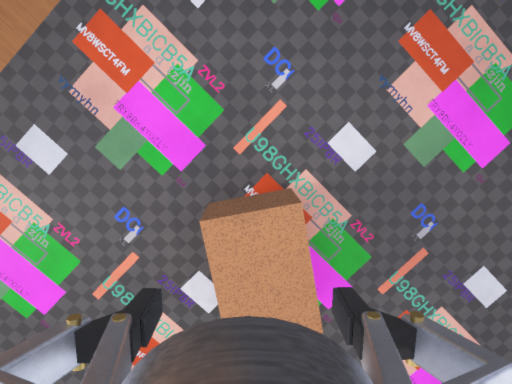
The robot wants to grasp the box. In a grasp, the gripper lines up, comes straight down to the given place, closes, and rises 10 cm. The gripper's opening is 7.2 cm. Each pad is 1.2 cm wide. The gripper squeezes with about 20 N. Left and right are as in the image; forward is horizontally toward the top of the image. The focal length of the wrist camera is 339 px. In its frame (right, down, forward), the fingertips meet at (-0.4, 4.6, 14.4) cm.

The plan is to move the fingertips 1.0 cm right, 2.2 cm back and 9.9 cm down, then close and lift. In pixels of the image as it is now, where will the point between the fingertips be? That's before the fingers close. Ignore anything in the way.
(261, 260)

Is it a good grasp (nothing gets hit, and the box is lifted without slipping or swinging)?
Yes.

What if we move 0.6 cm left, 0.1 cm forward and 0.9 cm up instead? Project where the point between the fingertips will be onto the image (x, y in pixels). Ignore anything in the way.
(233, 309)

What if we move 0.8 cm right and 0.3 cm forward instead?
(267, 293)

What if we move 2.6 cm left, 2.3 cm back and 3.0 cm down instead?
(197, 313)
